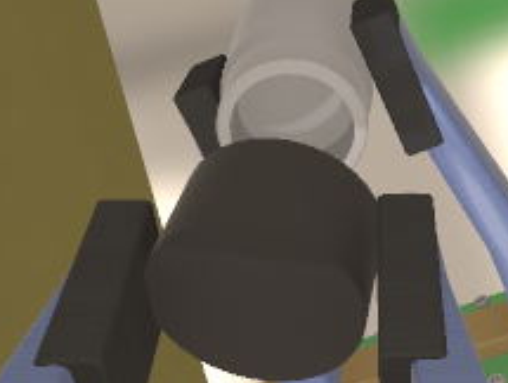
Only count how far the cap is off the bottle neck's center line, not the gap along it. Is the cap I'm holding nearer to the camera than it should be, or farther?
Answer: It's farther than it should be.
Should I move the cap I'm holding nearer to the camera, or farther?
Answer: I should move it nearer.
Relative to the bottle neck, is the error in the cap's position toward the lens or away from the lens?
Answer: Away from the lens
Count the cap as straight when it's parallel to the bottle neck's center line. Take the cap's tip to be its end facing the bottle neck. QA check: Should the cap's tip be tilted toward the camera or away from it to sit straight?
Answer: The tip should be tilted 8.8° away from the camera.
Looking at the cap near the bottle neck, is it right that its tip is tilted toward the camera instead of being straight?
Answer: Yes
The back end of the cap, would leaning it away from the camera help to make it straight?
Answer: No
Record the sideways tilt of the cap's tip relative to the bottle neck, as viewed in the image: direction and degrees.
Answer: Right, 8.2°
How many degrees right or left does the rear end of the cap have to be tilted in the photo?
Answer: 8.2° right.
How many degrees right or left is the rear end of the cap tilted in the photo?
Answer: 8.2° left.
